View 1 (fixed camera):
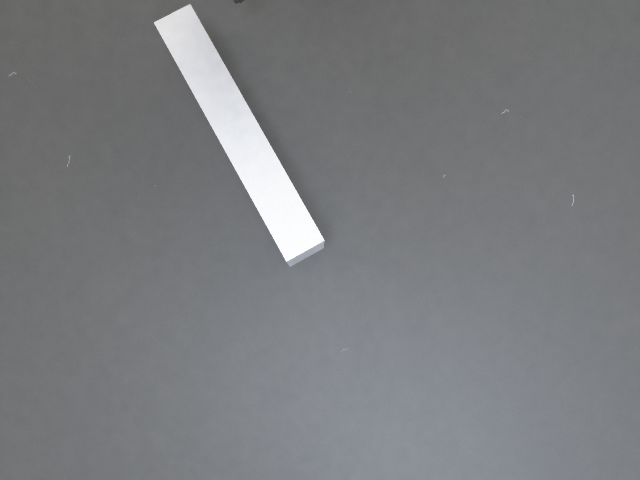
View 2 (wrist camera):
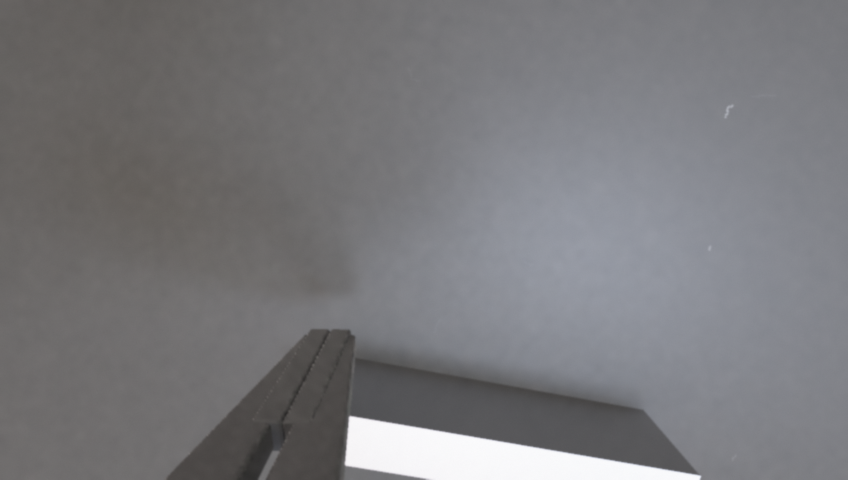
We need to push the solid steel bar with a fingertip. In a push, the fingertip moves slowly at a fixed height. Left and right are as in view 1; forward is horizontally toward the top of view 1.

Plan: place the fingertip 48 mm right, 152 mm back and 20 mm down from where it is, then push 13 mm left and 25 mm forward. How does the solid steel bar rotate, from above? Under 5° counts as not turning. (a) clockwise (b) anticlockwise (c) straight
c
